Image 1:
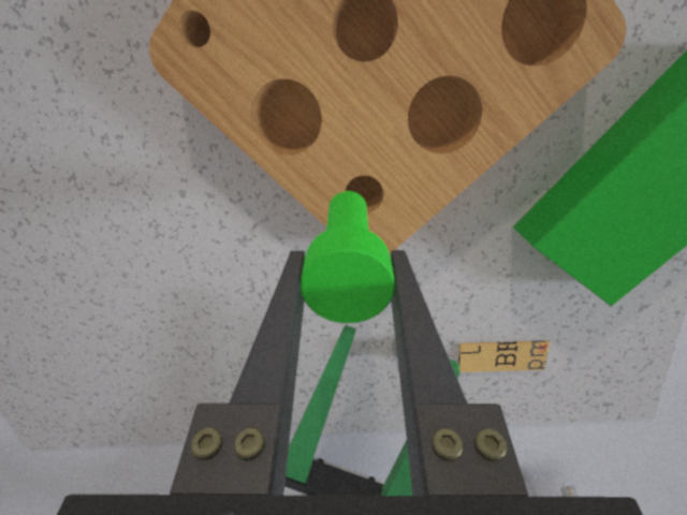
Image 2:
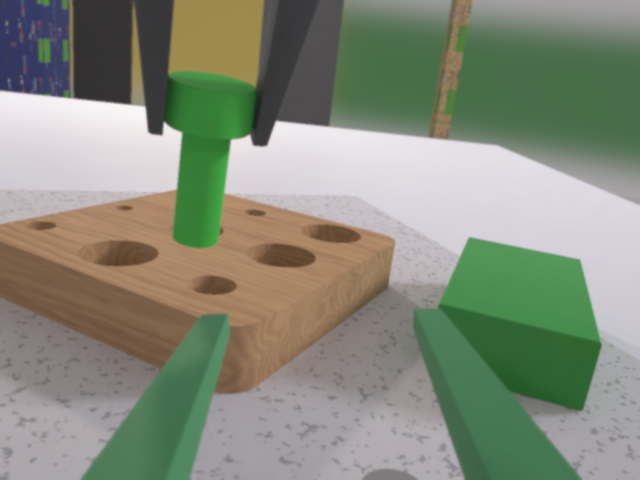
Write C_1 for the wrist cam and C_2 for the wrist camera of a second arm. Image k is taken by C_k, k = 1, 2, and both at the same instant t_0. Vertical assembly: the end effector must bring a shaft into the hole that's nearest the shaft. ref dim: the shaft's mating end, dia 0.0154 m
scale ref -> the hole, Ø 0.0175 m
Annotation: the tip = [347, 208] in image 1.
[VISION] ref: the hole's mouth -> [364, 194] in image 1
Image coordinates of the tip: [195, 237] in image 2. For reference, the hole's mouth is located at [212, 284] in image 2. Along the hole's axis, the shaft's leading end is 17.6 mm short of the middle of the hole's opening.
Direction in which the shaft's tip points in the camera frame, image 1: [0.01, -0.55, 0.84]
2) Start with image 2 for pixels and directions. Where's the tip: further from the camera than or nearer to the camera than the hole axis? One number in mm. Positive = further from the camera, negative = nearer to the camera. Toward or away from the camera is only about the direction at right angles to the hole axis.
-1.7
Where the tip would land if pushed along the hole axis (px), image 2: [193, 285]
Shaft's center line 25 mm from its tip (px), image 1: [347, 240]
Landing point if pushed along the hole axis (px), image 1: [348, 196]
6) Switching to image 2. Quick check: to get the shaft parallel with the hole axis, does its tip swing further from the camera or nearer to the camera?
Nearer
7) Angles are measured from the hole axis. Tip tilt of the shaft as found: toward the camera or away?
As found, the tip is tilted 8° away from the camera.
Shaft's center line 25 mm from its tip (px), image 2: [203, 168]
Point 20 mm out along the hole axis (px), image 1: [364, 208]
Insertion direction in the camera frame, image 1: [0.05, -0.43, 0.90]
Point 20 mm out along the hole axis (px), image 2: [215, 230]
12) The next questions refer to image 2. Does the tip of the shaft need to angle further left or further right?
Further right
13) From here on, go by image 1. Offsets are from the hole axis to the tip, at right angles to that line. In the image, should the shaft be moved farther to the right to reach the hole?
Yes
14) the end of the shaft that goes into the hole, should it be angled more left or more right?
right
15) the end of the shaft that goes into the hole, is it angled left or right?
left
